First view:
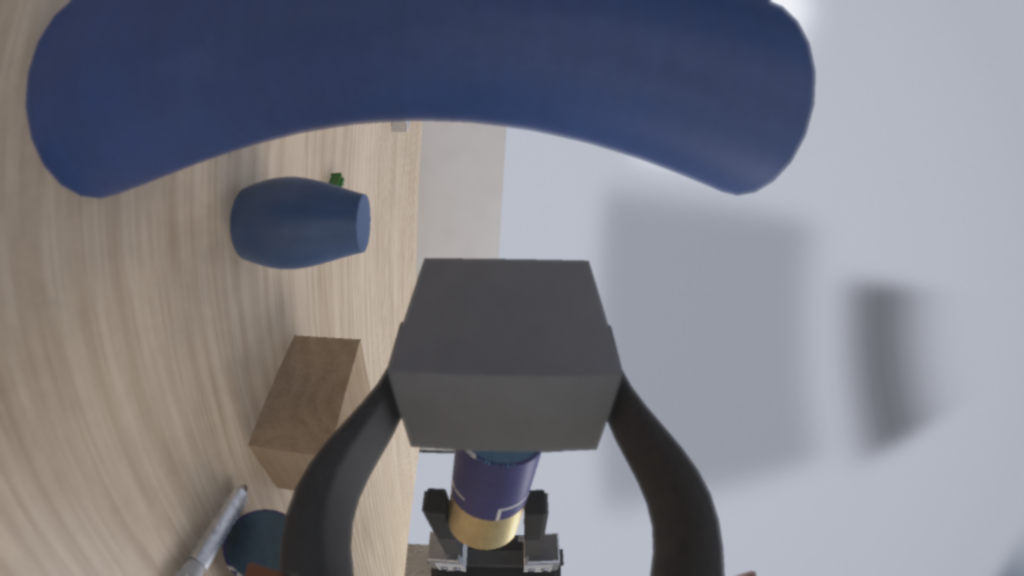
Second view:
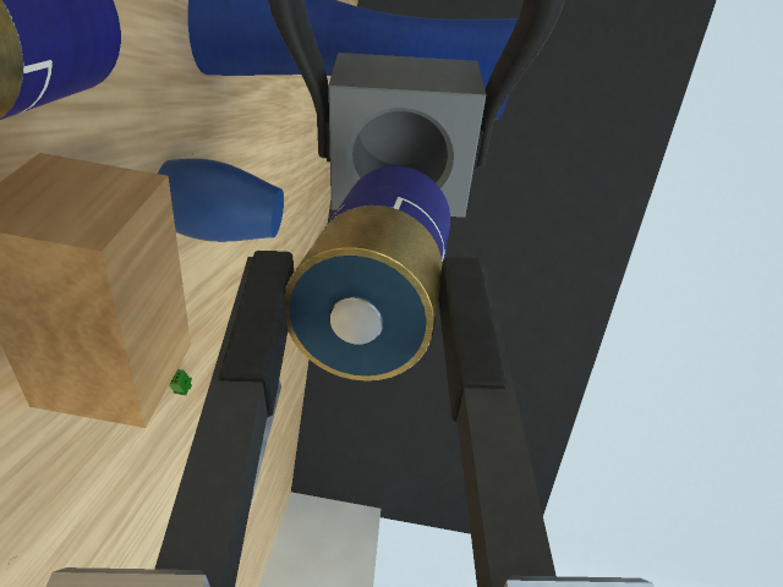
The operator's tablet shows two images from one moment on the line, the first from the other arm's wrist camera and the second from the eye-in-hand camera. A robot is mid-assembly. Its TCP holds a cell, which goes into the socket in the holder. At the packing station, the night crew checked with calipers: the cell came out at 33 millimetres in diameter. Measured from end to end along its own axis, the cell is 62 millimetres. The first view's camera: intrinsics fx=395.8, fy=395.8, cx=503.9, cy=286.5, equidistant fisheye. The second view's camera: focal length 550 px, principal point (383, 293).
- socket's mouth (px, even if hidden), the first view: (502, 384)
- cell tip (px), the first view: (501, 433)
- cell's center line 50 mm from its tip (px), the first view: (485, 508)
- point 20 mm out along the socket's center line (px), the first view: (501, 421)
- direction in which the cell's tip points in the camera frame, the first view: [0.15, -0.91, -0.38]
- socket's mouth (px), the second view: (399, 159)
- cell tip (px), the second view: (396, 218)
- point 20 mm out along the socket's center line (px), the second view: (398, 189)
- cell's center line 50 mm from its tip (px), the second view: (366, 294)
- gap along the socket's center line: 32.1 mm
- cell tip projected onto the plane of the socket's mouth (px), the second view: (398, 166)
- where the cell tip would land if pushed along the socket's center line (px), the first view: (501, 377)
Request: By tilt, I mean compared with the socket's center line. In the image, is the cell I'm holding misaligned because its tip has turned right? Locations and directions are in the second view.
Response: Yes
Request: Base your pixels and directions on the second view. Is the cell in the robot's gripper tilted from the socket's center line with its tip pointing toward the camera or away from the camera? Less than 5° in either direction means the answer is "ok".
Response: away
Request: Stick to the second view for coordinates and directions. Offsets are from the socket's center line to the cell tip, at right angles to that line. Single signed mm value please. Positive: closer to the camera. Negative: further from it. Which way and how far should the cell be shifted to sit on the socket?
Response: 2.8
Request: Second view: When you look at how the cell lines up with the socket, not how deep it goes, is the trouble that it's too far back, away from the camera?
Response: Yes
